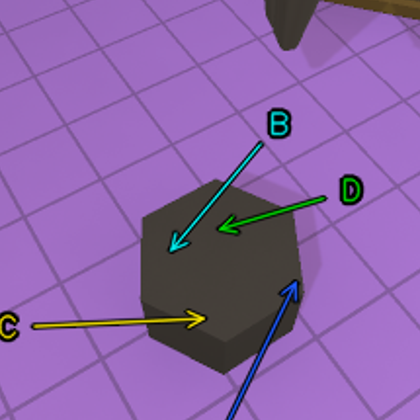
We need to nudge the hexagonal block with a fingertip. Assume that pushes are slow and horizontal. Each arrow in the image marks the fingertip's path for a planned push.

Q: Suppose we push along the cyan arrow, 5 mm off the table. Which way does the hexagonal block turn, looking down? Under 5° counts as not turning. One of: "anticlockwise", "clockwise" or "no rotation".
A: anticlockwise
